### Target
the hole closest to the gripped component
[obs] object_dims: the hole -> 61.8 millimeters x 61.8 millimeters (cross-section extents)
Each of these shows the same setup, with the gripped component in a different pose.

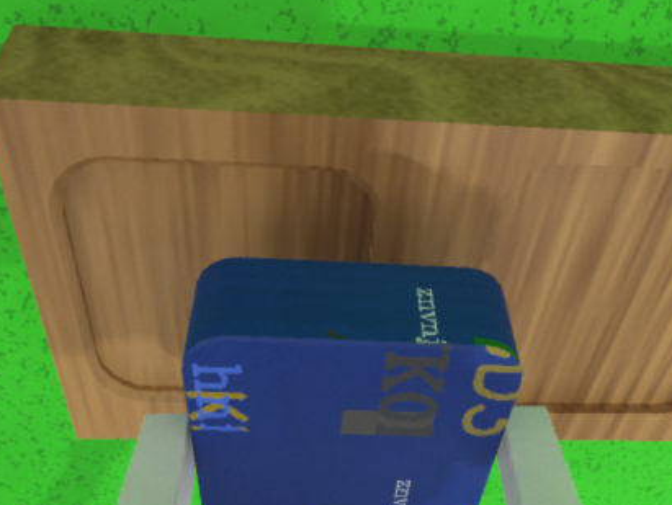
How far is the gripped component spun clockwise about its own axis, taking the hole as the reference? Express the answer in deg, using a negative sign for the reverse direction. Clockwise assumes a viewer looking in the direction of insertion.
-1

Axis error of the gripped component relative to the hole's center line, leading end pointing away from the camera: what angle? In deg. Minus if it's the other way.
0

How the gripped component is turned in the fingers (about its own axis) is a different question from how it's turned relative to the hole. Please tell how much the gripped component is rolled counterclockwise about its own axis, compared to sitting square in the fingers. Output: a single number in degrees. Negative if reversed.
-4

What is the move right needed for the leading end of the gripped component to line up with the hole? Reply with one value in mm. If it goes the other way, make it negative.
-24

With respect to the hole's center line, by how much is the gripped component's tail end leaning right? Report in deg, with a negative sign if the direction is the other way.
-3

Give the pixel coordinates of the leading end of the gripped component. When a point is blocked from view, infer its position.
(344, 374)

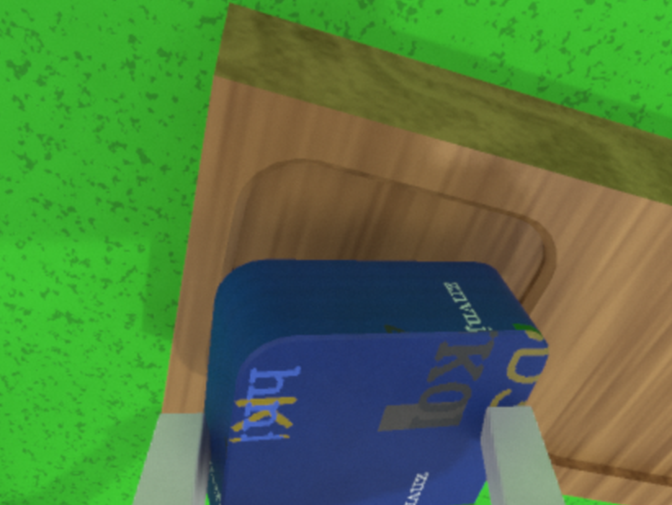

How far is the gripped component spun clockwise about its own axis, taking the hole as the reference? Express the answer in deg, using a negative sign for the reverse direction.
-4

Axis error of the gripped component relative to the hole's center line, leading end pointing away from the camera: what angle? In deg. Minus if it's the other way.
0

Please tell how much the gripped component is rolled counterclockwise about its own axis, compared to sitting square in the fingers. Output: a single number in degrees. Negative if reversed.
-13

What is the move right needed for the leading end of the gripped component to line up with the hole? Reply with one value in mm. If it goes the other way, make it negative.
6

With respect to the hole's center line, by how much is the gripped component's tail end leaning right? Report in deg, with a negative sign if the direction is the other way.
16

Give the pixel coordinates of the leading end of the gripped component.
(344, 377)

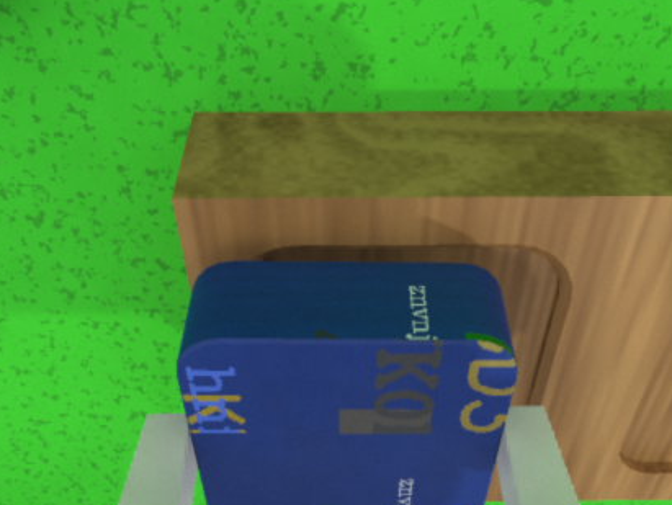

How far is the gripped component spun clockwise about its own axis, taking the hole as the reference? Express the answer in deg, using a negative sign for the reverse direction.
1

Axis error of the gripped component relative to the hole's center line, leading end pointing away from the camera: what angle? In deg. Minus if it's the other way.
0

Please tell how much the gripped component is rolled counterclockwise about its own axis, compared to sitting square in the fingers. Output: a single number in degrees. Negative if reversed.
-1

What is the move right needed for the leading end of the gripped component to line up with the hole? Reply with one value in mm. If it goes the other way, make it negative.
10

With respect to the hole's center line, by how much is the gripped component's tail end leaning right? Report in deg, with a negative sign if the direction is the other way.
-1

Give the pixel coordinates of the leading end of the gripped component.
(346, 375)

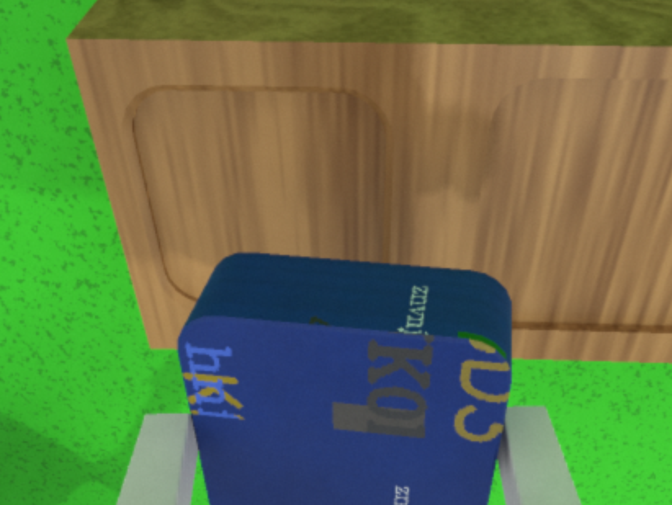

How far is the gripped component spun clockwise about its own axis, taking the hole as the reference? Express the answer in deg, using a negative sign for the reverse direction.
0

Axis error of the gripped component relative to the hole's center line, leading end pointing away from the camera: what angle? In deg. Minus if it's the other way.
2

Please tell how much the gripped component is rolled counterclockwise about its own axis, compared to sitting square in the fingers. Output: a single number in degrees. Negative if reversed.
0

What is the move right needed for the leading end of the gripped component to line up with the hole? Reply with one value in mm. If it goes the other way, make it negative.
-26

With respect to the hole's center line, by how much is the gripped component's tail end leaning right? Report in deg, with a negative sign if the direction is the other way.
-6

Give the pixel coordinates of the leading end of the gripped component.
(358, 380)

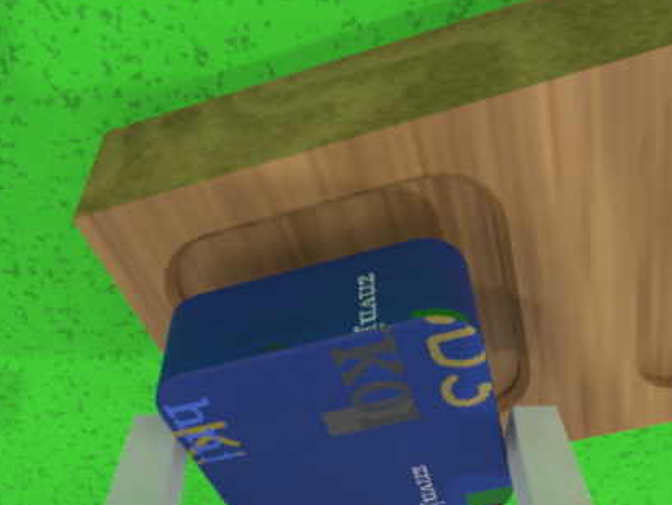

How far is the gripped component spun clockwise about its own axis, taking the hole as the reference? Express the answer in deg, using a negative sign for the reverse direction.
0

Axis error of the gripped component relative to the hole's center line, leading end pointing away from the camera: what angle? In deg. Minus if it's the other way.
0

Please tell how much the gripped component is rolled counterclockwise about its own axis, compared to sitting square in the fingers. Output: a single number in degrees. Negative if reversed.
16

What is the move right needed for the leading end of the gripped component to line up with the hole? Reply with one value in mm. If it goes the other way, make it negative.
3

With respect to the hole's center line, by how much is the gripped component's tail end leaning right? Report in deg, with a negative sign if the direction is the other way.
0

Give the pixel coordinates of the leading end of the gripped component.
(346, 374)

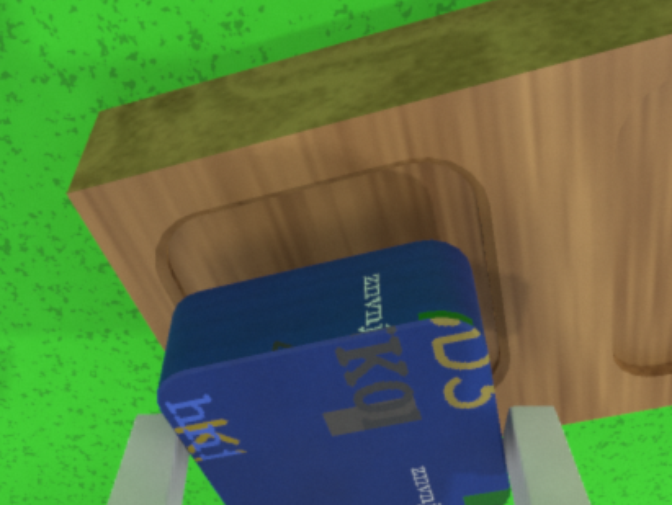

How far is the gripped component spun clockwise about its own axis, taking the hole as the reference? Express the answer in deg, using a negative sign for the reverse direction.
0

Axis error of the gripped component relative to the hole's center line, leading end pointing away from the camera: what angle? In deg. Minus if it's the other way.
0

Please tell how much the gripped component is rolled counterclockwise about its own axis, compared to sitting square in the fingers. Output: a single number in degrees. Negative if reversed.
14

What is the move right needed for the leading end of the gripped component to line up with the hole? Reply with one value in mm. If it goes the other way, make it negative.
0

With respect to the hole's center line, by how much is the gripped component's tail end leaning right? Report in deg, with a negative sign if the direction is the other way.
0

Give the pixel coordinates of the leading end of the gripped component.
(346, 374)

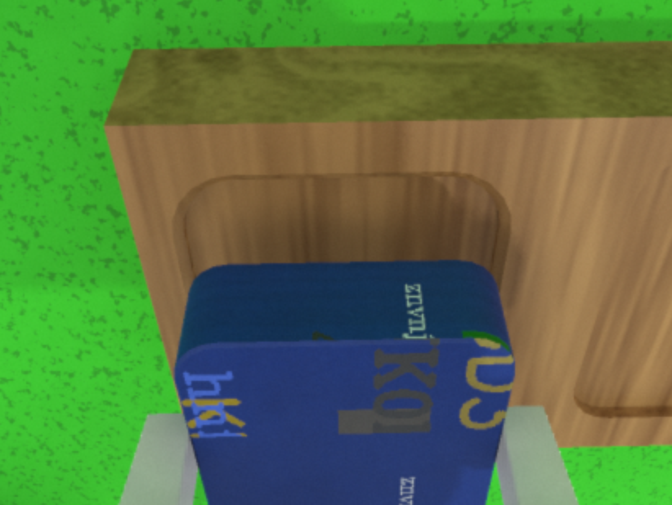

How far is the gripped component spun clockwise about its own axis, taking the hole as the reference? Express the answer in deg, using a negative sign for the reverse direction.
0

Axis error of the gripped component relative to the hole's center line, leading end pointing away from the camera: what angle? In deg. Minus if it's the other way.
0

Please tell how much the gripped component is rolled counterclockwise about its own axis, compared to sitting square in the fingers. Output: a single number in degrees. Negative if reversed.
0

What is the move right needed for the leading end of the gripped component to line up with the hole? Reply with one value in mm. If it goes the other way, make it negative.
0

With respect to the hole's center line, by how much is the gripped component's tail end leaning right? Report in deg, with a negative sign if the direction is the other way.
0

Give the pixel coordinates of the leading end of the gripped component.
(345, 374)
